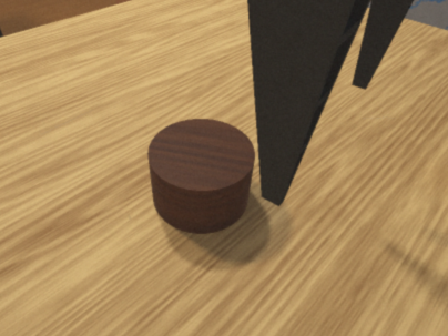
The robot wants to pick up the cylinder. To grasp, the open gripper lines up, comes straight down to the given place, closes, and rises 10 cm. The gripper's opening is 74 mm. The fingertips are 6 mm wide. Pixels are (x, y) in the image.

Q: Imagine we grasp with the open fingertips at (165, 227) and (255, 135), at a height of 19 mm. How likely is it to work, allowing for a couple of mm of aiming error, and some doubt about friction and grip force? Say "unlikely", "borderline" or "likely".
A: likely
